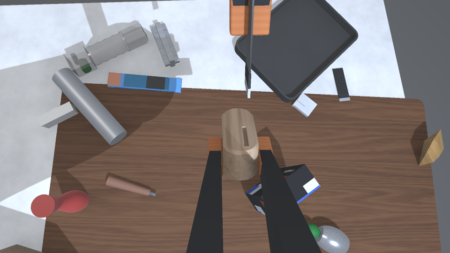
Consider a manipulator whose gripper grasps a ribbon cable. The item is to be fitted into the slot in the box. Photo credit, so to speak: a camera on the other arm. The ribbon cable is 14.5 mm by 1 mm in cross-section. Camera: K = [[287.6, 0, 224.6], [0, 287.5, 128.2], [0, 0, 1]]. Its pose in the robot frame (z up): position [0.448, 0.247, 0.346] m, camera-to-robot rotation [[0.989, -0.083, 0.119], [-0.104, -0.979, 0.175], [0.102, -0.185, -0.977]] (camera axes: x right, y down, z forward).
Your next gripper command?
It's lined up and straight, so slide it straight in.

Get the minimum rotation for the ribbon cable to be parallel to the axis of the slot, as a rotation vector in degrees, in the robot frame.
[0, 0, 0]

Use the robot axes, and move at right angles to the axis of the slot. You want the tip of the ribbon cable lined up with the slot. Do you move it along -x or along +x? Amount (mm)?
0.0 mm

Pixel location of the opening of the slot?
(245, 135)

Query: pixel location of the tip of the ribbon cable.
(247, 90)

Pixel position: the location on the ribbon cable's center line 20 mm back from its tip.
(249, 42)

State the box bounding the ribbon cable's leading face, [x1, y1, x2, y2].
[244, 82, 250, 98]

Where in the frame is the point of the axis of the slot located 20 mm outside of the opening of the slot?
(247, 97)

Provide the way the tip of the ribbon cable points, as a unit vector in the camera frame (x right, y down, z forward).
[0.00, 0.84, 0.55]

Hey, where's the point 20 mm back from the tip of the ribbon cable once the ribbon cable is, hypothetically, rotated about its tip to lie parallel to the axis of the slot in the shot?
(249, 42)

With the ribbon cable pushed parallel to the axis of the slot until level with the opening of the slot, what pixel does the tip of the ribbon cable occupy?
(245, 135)
